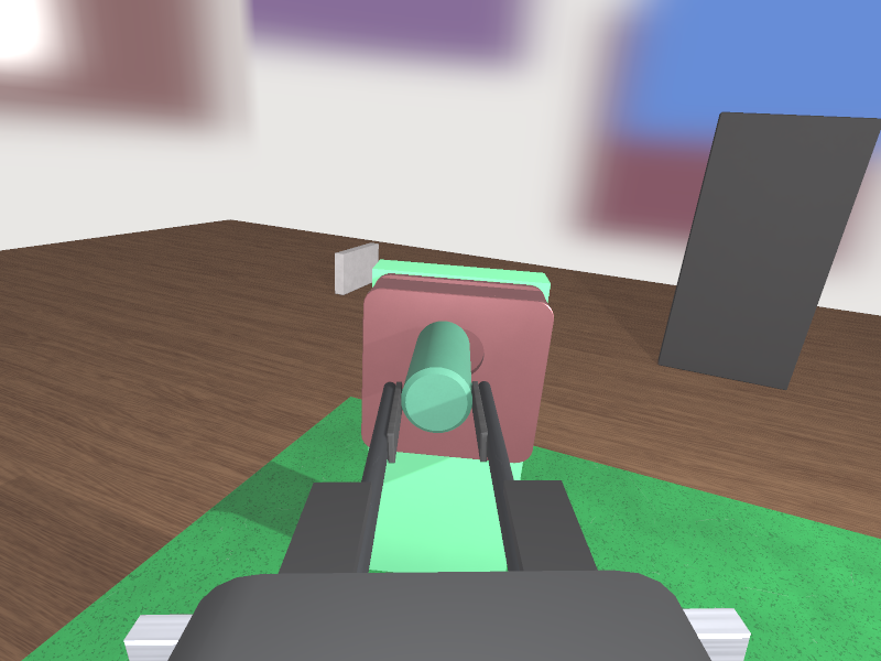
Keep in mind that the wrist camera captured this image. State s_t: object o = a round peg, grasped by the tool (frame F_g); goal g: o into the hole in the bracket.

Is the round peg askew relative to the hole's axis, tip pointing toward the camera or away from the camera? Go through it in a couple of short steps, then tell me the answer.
Tip at (443, 345)
50 mm back along its center line: (438, 382)
If it were straight, that would be at (436, 389)
The difference has a component of 7.3 px toward the camera
At about 2.1 px/mm, that's 7.3 / 2.1 = 3.5 mm
Its tail end leans asin(3.5 / 50) = 4° that way, so its tip points away from the camera
Answer: Away
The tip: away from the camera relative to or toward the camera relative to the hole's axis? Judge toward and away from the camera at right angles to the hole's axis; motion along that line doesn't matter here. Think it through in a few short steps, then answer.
Tip at (443, 345), hole at (456, 353)
Gap along the axis ≈ 2.9 mm
Pushed straight in, it lands at (443, 343)
Its miss has a component of 8.6 px toward the camera
Scale that way ≈ 1.73 px/mm
Offset = 8.6 / 1.73 = 5.0 mm
Answer: Toward
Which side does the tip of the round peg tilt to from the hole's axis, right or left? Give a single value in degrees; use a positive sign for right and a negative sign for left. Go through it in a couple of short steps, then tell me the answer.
Tip at (443, 345)
50 mm back along its center line: (438, 382)
If it were straight, that would be at (436, 389)
The difference has a component of 1.3 px right
At about 2.34 px/mm, that's 1.3 / 2.34 = 0.6 mm
Its tail end leans asin(0.6 / 50) = 1° that way, so its tip points left
Answer: -1
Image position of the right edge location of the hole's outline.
(483, 356)
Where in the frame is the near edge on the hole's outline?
(459, 328)
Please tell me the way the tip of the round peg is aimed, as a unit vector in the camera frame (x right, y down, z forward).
[0.04, -0.28, 0.96]
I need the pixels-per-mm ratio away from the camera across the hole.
1.7
